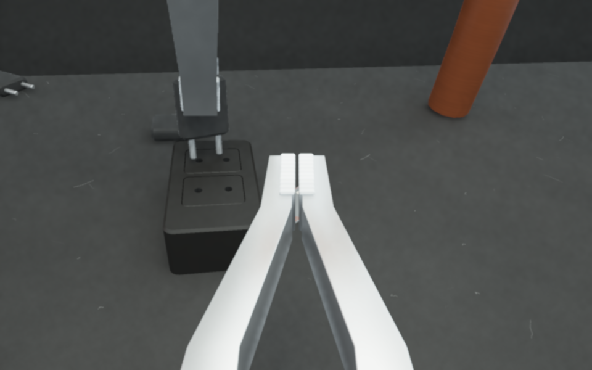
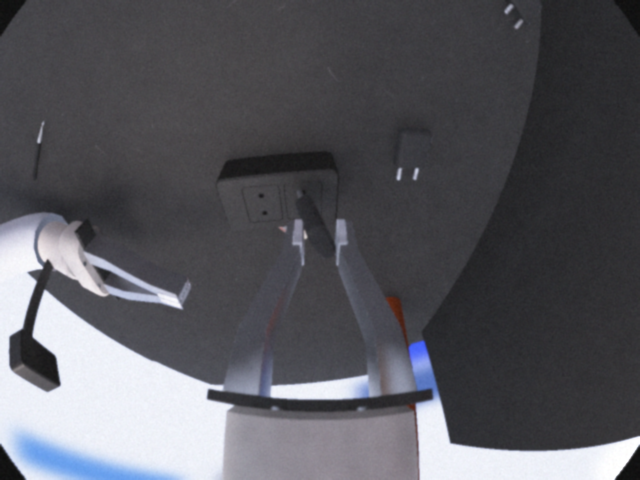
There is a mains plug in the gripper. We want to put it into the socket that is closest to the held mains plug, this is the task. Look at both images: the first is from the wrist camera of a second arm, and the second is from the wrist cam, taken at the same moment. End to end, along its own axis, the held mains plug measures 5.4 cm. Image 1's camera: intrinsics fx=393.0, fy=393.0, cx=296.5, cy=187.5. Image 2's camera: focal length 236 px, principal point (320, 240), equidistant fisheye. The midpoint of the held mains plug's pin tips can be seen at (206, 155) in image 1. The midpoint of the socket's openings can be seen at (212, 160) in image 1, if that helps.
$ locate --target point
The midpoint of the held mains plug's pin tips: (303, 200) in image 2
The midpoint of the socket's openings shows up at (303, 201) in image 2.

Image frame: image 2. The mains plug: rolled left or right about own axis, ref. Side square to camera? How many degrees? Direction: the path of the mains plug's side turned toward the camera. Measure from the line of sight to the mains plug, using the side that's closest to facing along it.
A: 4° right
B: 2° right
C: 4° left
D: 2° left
C
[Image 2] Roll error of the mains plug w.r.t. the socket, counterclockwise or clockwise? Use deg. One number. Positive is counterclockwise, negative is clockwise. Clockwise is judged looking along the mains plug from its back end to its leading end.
+21
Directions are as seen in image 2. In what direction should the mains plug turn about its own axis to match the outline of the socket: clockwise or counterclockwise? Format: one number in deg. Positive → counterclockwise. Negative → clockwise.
-21
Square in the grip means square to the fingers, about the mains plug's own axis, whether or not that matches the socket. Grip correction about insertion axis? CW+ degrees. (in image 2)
+21°
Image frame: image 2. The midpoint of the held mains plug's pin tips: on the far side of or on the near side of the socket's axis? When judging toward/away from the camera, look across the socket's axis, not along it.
near side
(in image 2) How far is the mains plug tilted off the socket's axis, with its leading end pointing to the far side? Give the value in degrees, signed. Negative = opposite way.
+2
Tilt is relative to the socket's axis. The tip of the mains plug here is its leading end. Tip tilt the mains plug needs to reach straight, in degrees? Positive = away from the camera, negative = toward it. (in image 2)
-2°
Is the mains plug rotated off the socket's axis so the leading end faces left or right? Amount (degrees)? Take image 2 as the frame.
11° left
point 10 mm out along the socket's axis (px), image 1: (212, 148)
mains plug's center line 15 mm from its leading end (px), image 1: (204, 135)
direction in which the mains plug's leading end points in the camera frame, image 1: [-0.01, 0.90, 0.43]
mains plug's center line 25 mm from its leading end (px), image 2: (312, 218)
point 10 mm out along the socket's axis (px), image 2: (304, 208)
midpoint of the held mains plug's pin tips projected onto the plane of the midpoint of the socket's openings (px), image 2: (303, 197)
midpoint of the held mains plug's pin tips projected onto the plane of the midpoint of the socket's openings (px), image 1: (206, 160)
